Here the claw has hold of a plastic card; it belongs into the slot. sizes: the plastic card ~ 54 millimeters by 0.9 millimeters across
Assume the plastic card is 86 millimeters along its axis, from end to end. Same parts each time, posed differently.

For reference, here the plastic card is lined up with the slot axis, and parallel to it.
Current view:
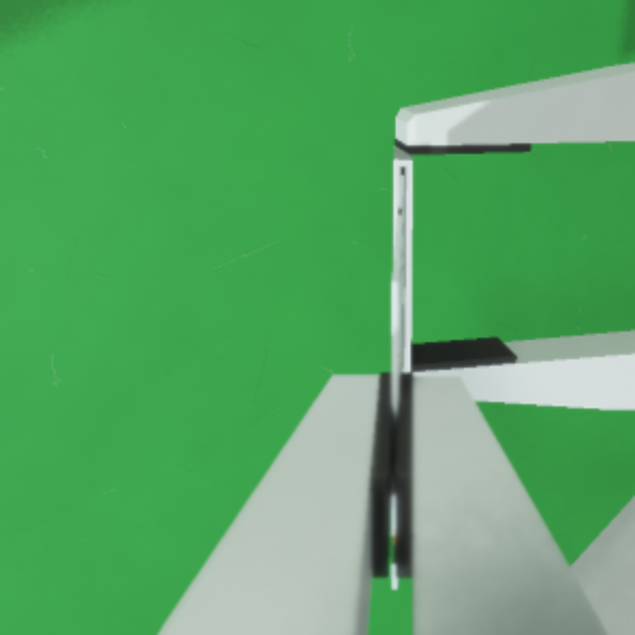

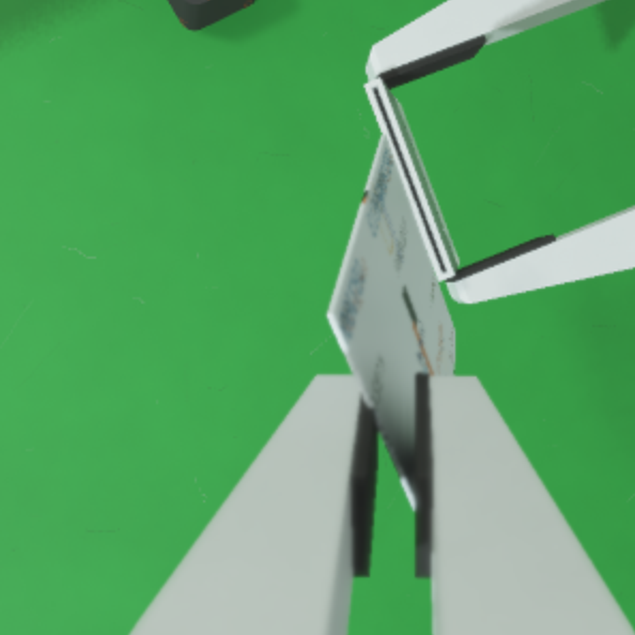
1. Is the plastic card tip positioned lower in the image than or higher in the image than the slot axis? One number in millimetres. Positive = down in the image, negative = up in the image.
+14.9
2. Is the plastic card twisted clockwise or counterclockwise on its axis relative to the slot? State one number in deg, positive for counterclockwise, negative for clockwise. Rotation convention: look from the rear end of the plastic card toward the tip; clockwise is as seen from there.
-4
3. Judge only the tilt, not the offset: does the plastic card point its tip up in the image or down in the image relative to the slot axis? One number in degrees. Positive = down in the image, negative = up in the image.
-21
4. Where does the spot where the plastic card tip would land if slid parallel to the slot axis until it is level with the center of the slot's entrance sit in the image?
(430, 235)
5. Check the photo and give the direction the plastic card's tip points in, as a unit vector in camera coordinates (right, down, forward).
[0.06, -0.56, 0.82]

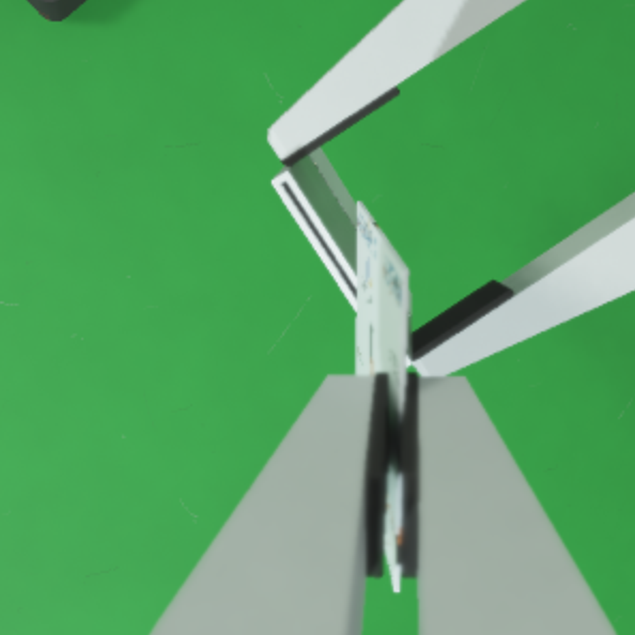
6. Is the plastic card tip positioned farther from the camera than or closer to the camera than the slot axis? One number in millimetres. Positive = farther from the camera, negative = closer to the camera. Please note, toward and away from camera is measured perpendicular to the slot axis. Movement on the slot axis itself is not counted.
+6.7
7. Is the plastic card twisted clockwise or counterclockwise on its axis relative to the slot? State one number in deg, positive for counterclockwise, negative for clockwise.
-33
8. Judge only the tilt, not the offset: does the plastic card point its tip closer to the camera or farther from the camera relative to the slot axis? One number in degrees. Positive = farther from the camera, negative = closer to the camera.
+7
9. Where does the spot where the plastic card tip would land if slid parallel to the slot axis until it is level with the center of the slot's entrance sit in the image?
(358, 306)
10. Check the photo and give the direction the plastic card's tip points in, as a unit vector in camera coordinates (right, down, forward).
[-0.14, -0.34, 0.93]

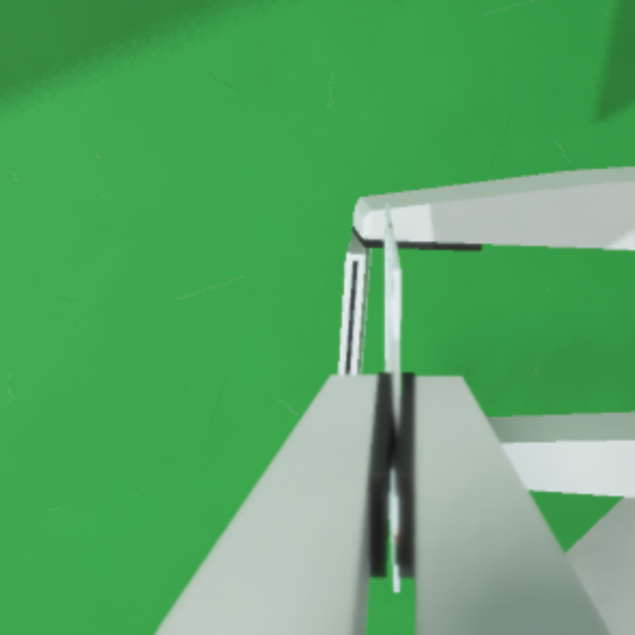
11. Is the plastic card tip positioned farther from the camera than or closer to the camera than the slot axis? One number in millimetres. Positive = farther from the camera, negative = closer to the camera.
-18.0
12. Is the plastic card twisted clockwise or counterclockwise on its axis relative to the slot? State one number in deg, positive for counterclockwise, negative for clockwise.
+5
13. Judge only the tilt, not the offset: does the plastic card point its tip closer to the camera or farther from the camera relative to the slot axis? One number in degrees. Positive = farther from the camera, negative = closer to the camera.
+6
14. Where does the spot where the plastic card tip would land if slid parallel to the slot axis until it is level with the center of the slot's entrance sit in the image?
(387, 300)
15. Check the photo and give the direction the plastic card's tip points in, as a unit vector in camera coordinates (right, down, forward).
[-0.05, -0.34, 0.94]

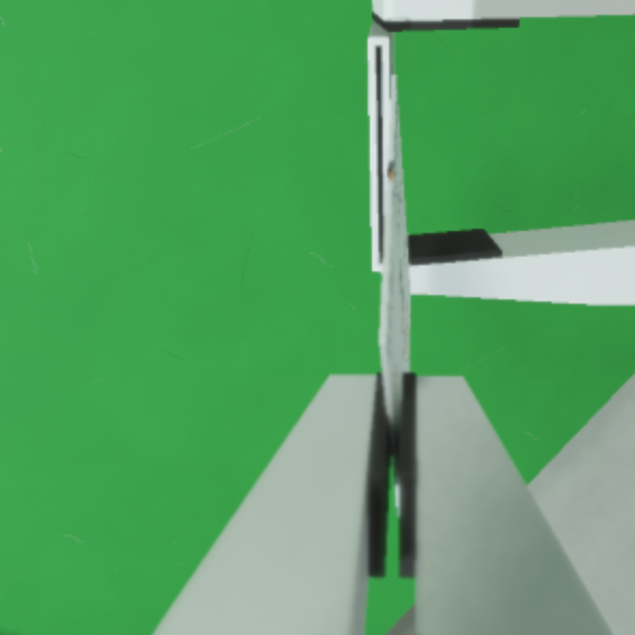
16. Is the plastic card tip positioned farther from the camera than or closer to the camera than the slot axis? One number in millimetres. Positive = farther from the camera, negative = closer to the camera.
+0.6
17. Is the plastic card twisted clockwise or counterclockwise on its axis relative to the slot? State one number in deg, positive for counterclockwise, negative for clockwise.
+4
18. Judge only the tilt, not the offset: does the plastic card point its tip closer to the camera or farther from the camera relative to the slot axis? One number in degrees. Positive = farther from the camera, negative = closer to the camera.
-11
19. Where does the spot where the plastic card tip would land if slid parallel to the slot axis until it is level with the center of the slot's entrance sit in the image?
(402, 168)
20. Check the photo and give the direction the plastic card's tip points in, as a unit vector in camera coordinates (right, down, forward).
[0.00, -0.70, 0.71]
